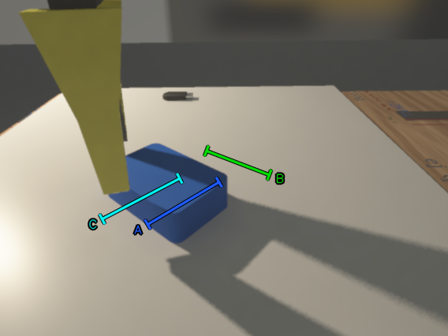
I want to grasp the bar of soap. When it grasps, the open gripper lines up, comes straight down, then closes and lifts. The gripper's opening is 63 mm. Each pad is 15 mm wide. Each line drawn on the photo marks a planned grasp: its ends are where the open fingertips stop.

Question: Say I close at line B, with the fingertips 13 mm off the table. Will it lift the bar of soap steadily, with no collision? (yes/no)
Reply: no
